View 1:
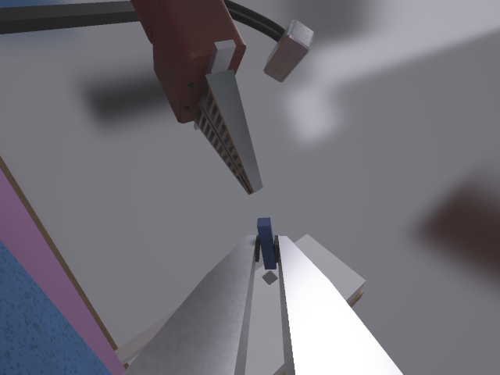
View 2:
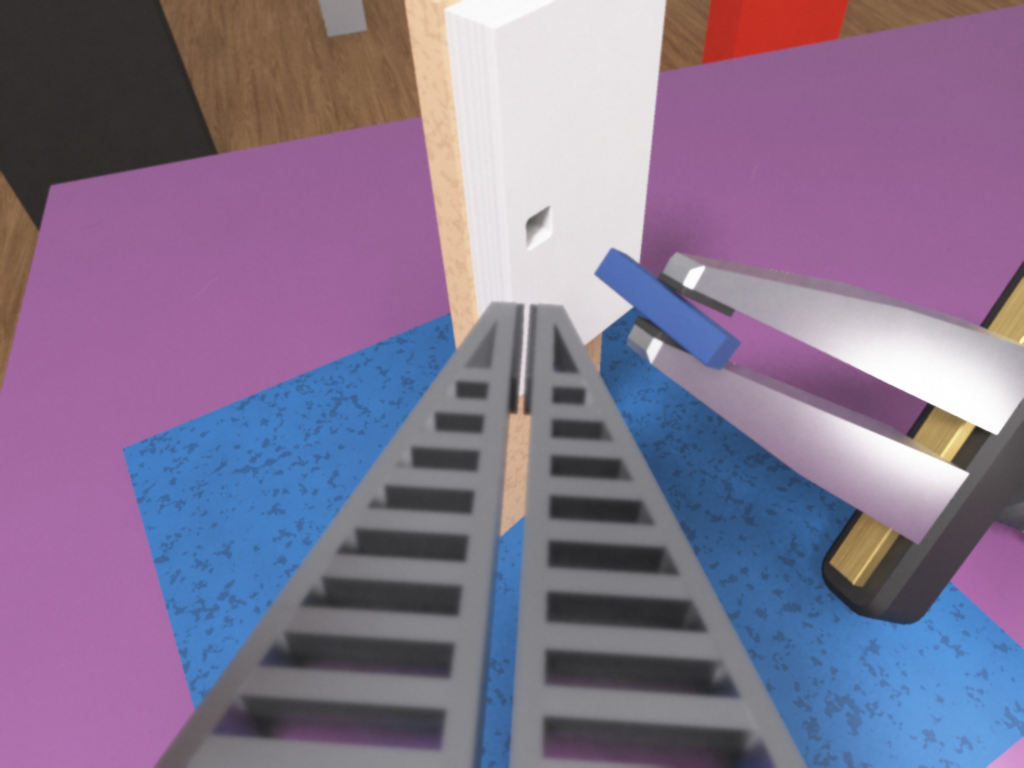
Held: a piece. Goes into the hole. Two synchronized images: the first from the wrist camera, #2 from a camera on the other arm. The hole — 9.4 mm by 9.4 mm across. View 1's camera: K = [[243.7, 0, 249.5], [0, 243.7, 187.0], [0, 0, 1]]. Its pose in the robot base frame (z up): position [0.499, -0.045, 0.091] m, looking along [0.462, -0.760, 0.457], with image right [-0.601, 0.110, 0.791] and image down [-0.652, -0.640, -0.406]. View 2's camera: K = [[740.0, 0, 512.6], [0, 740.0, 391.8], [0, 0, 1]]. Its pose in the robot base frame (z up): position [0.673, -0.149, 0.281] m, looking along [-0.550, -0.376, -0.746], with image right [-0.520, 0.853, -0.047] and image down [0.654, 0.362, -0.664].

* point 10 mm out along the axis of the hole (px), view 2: (566, 243)

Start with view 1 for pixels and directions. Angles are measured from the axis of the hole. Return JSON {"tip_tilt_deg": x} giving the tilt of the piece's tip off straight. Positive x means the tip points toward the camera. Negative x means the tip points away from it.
{"tip_tilt_deg": 7}

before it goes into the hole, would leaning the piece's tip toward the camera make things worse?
yes
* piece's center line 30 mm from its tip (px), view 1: (265, 233)
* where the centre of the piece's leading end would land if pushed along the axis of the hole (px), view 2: (546, 229)

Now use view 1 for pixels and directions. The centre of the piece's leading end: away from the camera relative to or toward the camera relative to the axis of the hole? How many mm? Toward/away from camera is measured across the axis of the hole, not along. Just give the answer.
toward, 3.4 mm

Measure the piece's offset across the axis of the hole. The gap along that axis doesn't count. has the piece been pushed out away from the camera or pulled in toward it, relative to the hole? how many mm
pulled in toward the camera, 3.4 mm

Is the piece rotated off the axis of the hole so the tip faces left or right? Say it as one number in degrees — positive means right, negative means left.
8

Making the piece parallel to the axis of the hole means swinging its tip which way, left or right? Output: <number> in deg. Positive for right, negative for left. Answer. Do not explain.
-8
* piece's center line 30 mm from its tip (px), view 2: (693, 329)
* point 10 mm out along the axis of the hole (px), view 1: (269, 270)
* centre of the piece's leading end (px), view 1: (270, 264)

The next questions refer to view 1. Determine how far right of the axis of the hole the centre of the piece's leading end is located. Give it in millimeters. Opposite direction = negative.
0.4

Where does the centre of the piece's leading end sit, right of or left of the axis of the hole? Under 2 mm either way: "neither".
neither
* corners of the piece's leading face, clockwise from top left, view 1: (265, 260), (276, 260), (276, 269), (264, 269)
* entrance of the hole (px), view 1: (269, 277)
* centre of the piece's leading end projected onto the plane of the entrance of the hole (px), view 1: (270, 281)
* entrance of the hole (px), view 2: (539, 228)
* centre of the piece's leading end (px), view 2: (610, 264)
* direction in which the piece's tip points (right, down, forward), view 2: [-0.57, -0.61, 0.55]
